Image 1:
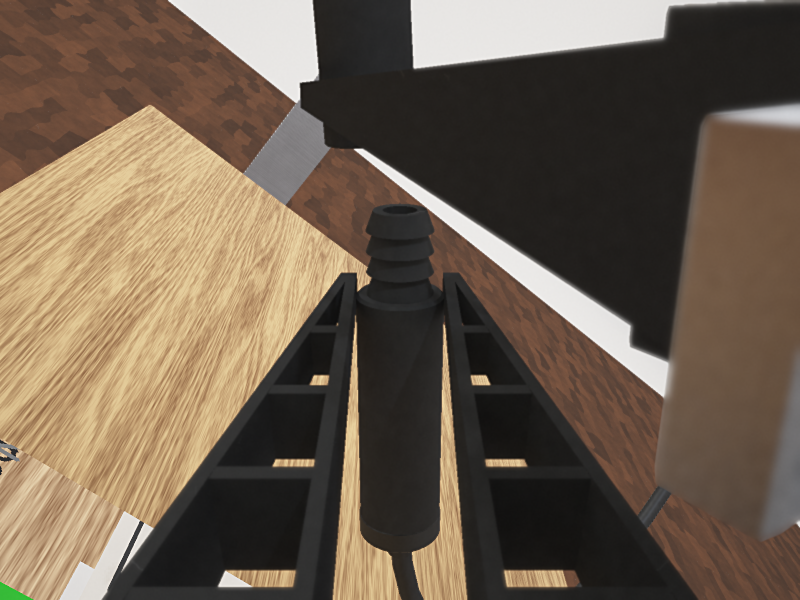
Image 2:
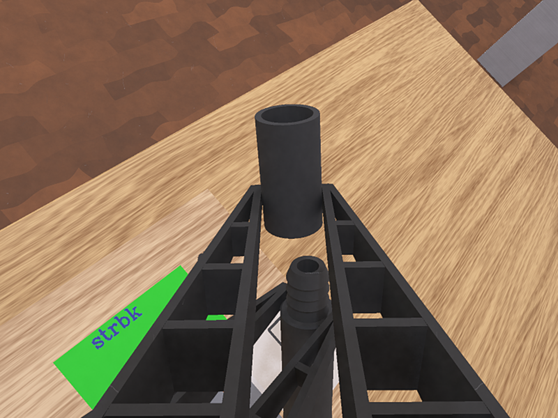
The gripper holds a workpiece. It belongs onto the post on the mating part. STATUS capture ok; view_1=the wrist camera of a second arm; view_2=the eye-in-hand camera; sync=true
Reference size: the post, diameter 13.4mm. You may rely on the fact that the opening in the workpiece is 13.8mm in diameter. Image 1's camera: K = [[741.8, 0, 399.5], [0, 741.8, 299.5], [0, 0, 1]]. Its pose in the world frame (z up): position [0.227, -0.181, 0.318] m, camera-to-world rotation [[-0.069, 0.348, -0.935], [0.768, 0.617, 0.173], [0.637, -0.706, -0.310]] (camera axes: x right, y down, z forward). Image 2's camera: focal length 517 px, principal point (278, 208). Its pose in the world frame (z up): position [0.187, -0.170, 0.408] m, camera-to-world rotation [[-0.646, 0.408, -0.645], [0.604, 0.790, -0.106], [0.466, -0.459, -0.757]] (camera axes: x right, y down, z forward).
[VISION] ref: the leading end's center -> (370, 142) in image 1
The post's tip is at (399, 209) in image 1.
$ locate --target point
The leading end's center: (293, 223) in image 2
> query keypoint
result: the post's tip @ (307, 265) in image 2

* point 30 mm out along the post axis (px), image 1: (399, 44)
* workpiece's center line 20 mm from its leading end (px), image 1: (363, 28)
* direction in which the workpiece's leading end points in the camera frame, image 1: [0.05, 0.94, 0.34]
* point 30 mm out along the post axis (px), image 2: (308, 176)
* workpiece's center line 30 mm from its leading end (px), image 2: (287, 126)
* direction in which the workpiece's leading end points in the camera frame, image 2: [0.06, 0.88, 0.48]
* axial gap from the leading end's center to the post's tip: 12.7 mm
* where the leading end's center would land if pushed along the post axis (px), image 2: (293, 258)
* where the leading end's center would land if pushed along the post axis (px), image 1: (371, 209)

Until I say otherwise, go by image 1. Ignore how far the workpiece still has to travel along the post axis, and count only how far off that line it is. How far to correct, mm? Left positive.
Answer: -5.4 mm

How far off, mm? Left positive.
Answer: 5.4 mm

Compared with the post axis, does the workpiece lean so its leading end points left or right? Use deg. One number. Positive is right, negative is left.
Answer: 3

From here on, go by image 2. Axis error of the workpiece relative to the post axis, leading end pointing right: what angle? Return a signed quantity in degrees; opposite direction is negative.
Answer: 2
